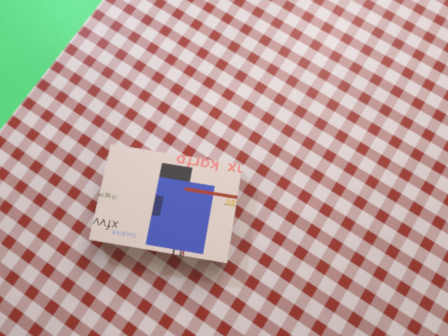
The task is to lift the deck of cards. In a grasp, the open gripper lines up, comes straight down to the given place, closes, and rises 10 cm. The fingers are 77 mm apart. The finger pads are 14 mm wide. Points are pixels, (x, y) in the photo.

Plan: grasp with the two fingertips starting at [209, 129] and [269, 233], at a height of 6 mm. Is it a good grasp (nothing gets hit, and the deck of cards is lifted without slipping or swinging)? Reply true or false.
false
